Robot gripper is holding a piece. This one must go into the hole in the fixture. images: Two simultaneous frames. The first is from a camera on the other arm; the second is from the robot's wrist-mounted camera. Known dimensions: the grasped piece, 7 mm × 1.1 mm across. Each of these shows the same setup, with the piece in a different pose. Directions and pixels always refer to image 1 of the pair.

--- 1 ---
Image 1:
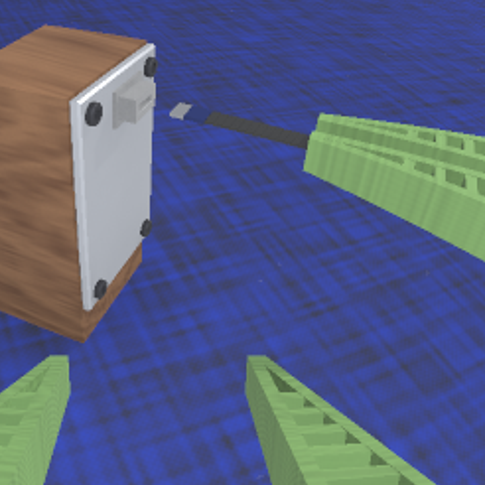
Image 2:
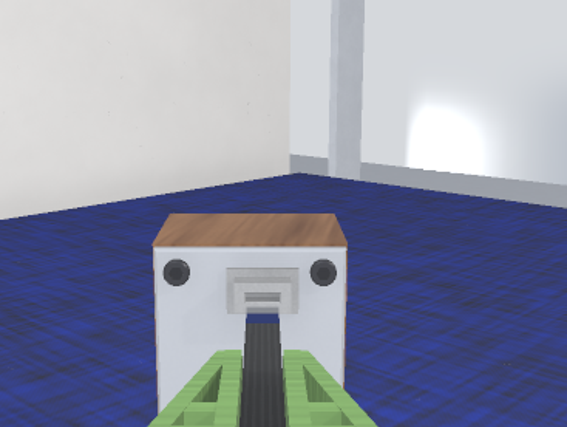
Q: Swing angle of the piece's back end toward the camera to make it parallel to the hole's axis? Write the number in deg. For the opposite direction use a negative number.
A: 0
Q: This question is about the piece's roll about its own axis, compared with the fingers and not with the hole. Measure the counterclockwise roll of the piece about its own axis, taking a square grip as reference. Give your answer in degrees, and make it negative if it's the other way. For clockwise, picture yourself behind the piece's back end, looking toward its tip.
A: 0
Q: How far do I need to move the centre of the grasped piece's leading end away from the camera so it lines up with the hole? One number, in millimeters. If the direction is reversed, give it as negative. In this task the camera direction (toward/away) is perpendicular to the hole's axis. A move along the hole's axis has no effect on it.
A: 0.0
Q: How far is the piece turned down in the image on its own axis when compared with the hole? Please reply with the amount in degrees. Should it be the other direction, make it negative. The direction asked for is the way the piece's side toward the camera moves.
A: 0
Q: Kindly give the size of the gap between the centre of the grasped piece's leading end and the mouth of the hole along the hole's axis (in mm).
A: 8.7

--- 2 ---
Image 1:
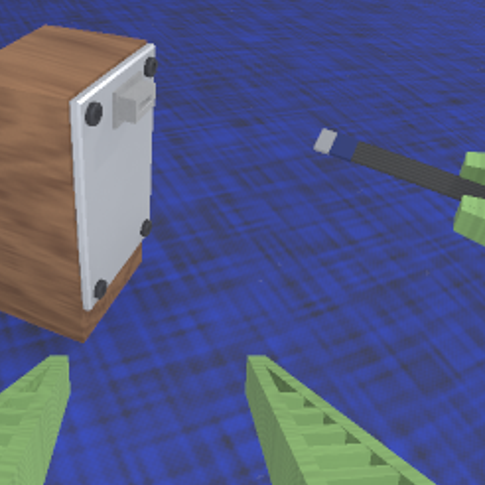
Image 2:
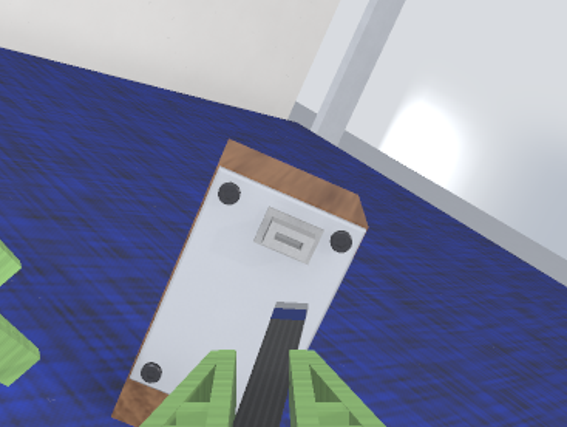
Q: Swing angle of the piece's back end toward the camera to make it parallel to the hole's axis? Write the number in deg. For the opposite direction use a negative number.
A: -6
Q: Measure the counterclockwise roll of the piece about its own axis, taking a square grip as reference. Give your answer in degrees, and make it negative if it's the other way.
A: -1
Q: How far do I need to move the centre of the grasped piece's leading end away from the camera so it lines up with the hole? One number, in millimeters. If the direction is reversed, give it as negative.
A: 0.3
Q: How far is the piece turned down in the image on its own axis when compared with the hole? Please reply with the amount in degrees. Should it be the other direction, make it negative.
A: 23
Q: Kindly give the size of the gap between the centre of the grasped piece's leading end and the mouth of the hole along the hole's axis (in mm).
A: 48.8

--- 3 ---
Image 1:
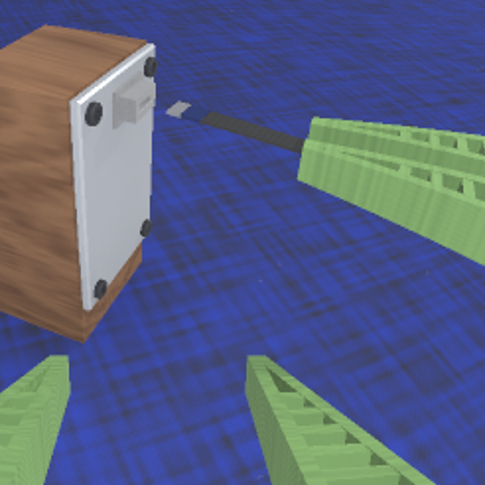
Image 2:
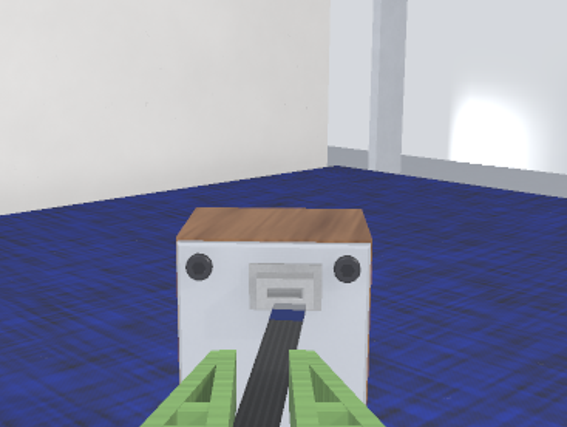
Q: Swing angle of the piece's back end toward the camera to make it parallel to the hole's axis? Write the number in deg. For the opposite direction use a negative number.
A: -3
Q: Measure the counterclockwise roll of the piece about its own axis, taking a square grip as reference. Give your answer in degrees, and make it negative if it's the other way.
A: 0
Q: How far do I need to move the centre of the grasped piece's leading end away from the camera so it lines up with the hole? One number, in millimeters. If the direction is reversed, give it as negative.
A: -1.3
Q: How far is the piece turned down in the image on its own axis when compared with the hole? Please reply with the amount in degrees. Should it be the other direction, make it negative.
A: 0
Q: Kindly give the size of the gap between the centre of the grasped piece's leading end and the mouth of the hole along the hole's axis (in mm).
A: 7.6

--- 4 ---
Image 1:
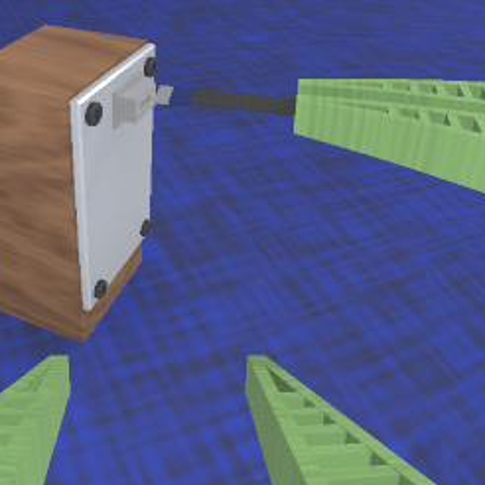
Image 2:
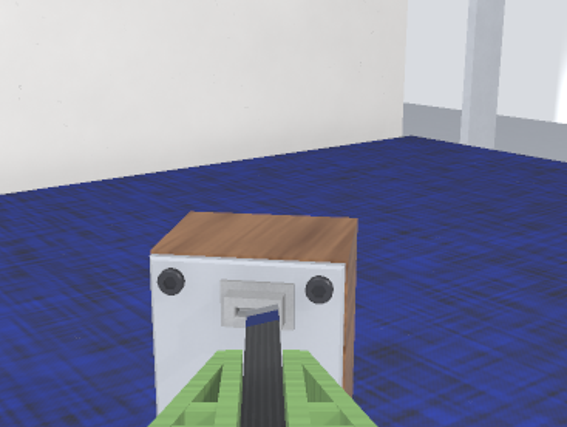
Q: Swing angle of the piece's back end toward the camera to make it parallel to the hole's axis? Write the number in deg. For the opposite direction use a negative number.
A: 7
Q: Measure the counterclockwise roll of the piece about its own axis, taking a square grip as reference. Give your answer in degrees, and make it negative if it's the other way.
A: 13
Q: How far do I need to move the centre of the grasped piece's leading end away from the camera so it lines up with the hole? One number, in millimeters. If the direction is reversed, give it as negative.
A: -1.4
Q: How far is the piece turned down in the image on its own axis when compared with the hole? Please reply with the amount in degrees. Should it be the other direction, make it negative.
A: 13
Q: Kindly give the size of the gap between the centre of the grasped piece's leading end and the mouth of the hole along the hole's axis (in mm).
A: 2.2
